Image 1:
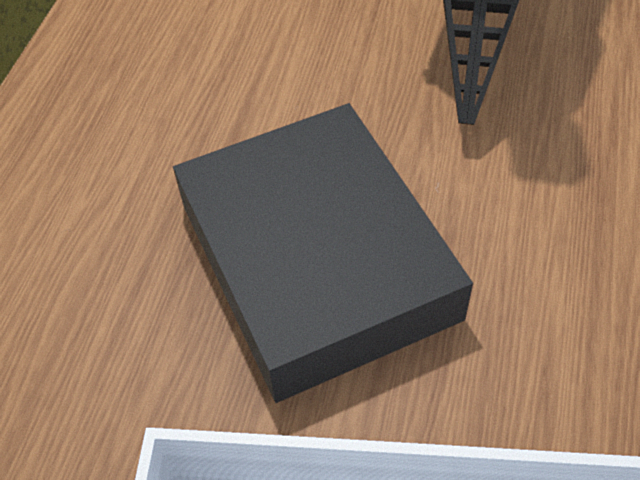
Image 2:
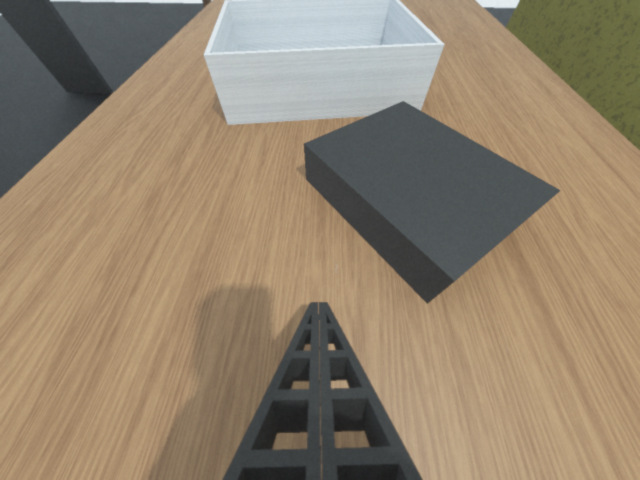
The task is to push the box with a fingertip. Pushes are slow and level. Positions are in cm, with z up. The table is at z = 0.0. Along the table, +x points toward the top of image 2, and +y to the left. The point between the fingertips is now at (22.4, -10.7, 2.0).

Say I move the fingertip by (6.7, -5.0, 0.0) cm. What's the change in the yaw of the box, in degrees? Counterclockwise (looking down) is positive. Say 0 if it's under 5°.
0

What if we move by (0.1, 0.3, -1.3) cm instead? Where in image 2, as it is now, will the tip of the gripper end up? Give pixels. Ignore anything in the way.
(313, 310)

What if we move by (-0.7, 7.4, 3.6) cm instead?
(110, 293)

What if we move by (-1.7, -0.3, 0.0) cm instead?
(324, 341)
